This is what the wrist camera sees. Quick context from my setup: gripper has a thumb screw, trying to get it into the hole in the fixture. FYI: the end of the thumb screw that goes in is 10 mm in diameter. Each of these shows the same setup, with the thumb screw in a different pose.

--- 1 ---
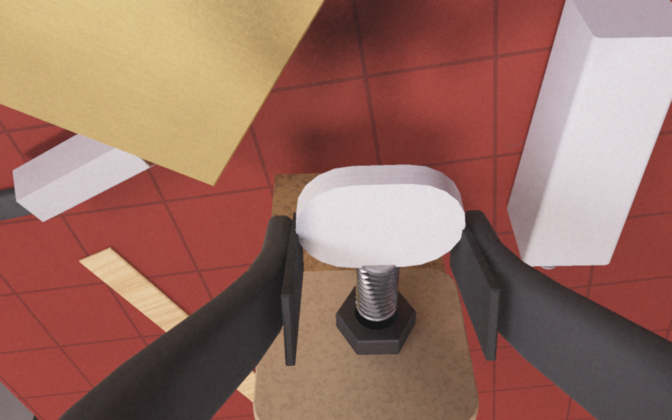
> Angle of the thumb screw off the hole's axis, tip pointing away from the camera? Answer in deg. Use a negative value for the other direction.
0
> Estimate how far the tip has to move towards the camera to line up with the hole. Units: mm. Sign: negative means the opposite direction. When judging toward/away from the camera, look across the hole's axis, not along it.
0.0
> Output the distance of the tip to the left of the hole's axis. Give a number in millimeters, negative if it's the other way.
0.0
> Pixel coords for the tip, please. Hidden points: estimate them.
[376, 305]
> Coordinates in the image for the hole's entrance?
[376, 312]

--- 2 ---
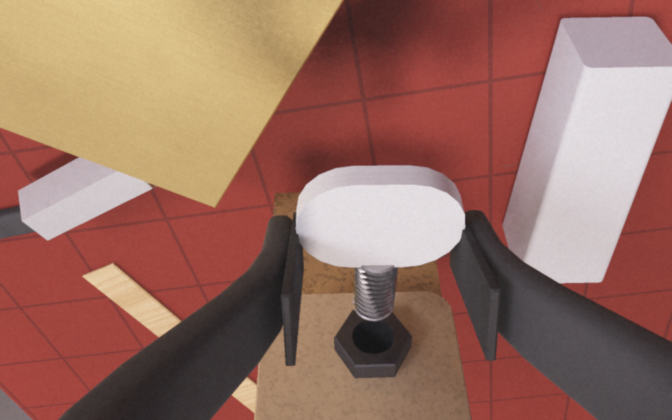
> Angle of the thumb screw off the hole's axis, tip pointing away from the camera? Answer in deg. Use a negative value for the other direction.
0
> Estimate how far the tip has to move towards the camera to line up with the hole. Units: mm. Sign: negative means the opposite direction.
1.4
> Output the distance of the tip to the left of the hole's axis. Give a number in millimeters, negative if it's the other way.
0.1
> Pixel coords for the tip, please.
[373, 305]
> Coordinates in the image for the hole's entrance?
[373, 336]

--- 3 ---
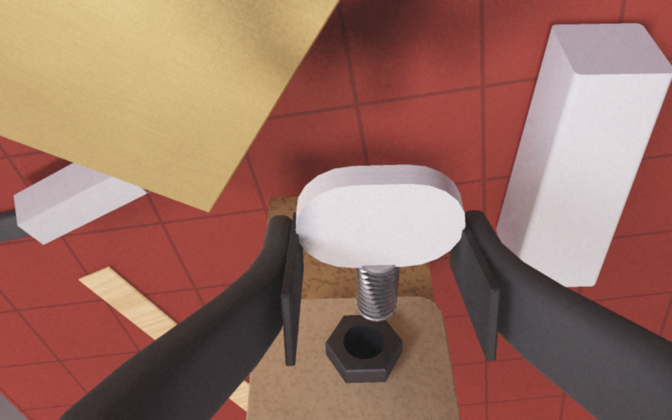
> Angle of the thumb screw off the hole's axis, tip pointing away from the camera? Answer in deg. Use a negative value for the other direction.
0
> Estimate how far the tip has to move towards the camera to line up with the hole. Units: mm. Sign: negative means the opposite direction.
1.6
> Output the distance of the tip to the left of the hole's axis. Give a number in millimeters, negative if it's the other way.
-2.8
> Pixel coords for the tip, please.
[376, 305]
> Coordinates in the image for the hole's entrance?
[364, 341]

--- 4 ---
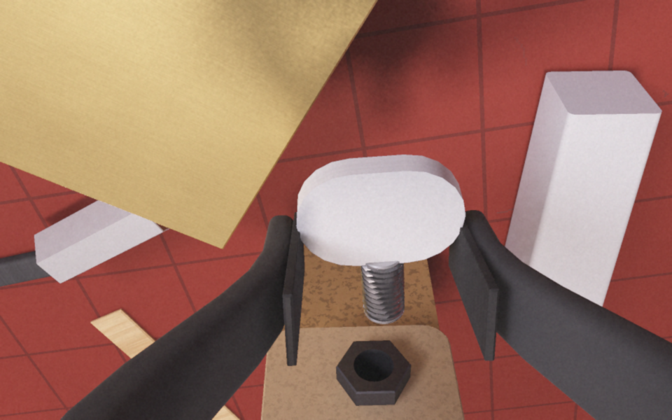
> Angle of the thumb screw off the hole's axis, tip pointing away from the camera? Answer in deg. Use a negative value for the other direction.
0
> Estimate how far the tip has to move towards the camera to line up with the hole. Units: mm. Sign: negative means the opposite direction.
-1.3
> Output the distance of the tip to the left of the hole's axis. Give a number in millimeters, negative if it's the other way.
-2.2
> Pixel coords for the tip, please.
[384, 309]
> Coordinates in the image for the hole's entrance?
[373, 365]

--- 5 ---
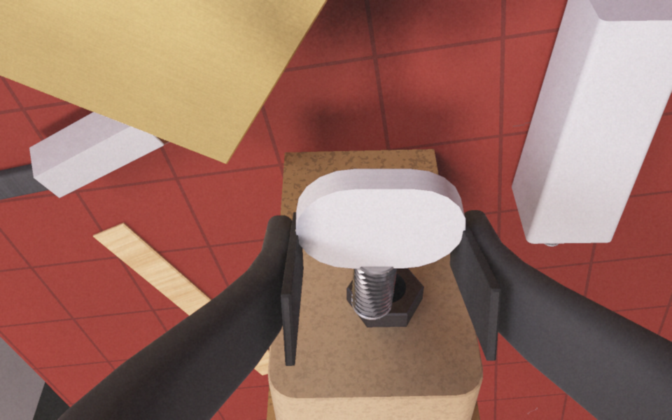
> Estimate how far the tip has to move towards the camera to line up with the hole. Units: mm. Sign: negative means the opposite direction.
-8.0
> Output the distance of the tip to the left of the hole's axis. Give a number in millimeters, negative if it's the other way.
3.2
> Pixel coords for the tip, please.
[371, 303]
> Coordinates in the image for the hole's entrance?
[385, 286]
